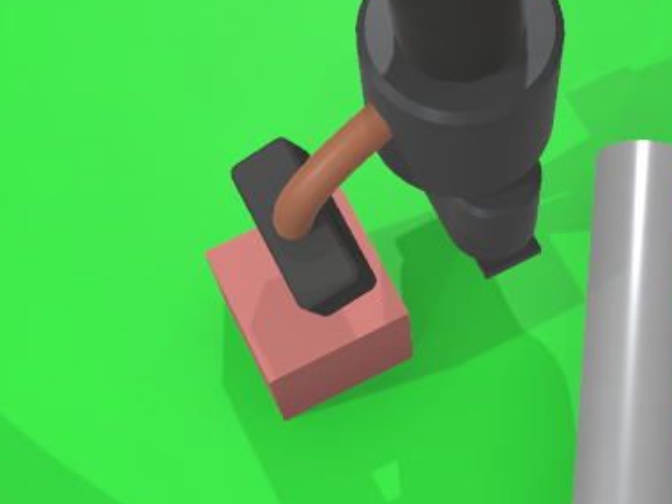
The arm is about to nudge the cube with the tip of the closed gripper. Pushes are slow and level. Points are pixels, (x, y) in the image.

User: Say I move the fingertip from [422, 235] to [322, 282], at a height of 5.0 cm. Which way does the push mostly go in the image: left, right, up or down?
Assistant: left

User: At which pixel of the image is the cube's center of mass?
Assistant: [312, 306]

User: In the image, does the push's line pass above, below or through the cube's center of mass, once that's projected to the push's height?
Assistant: Through it

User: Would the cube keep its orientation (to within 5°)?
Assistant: Yes
